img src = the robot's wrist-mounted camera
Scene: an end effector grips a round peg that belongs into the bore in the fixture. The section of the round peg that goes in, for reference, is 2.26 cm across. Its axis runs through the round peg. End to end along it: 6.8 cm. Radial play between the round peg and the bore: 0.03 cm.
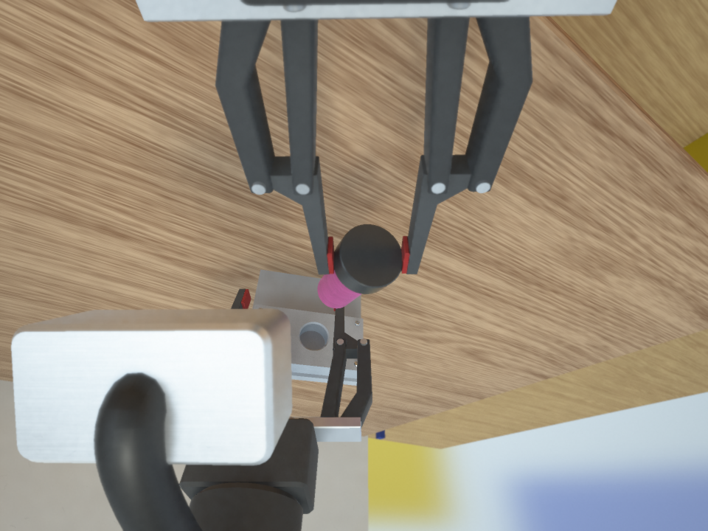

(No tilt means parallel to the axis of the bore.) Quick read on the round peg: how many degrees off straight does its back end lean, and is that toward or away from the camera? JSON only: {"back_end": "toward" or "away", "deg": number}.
{"back_end": "toward", "deg": 15}
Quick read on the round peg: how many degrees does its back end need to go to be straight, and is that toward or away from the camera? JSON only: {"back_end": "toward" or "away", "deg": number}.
{"back_end": "away", "deg": 15}
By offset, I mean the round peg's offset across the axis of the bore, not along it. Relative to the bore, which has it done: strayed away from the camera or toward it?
toward
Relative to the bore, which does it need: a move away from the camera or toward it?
away
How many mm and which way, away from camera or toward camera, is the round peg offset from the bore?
9 mm toward the camera.
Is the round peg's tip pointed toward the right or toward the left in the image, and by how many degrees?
Toward the left, 8°
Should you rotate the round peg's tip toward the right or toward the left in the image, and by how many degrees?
Toward the right, 8°
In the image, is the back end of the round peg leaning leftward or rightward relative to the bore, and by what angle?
Rightward, 8°
